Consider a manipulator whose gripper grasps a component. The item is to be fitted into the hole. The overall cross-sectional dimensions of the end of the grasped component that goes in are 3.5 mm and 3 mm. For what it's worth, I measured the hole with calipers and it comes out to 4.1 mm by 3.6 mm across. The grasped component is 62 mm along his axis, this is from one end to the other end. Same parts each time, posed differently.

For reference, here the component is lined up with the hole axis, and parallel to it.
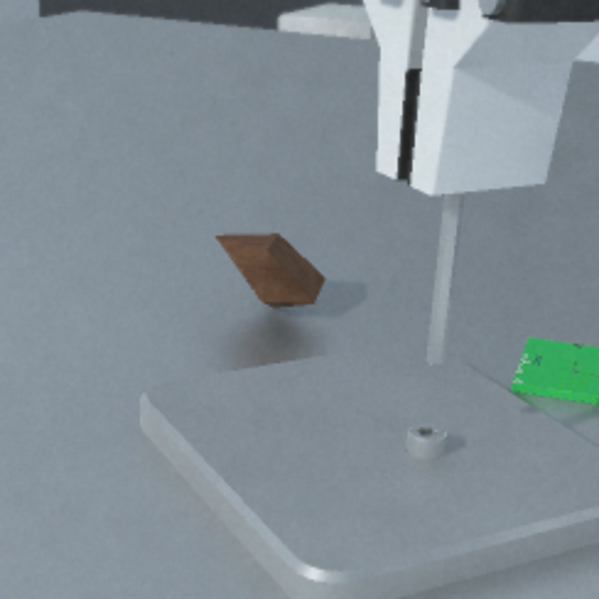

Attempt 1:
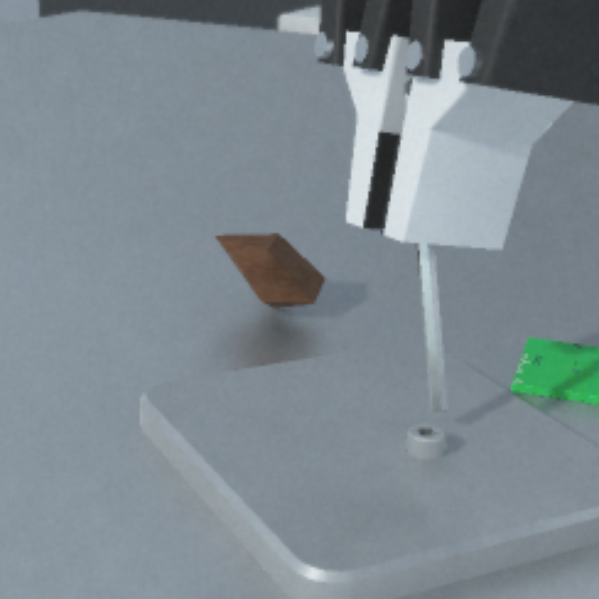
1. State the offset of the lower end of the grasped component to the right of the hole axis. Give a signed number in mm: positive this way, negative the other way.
1.9
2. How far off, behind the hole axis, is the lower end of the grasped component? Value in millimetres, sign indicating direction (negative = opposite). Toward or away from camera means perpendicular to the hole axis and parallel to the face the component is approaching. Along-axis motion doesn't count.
9.0
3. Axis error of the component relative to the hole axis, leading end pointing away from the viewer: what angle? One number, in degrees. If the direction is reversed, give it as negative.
-11.1
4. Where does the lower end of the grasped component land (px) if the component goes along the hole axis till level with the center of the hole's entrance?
(439, 413)

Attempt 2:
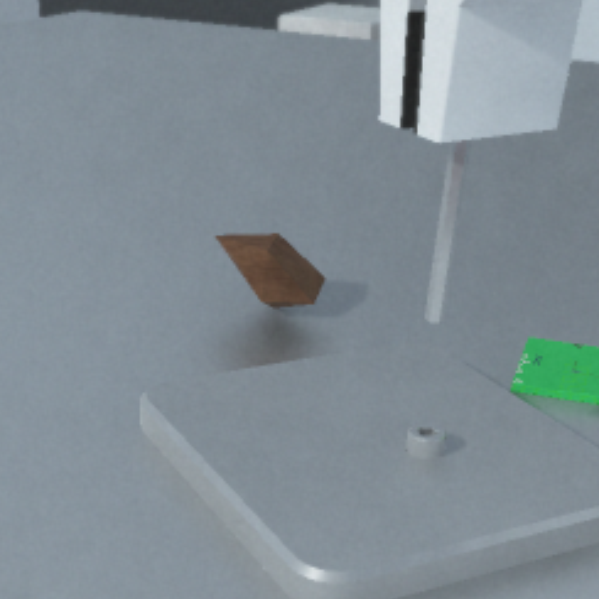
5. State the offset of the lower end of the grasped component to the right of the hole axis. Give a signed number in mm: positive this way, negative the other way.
-1.1
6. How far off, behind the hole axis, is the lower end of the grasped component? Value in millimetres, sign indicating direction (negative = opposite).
-2.3
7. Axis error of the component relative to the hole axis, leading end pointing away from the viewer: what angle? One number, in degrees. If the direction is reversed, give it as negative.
-1.5
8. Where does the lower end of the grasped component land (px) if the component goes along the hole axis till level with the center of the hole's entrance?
(420, 436)
